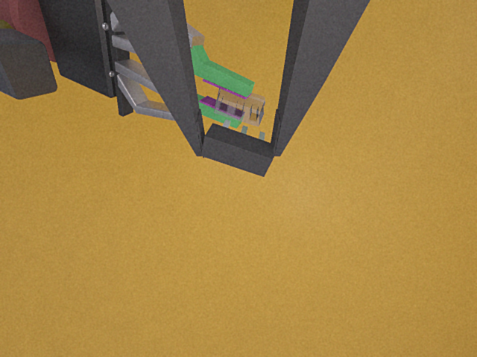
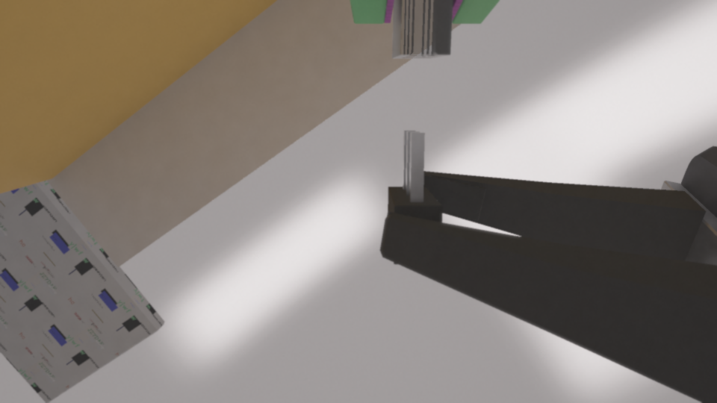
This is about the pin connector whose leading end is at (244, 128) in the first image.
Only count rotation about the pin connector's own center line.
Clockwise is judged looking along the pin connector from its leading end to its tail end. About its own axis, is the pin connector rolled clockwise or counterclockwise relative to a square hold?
Counterclockwise
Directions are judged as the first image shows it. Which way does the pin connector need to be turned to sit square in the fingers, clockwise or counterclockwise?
Counterclockwise
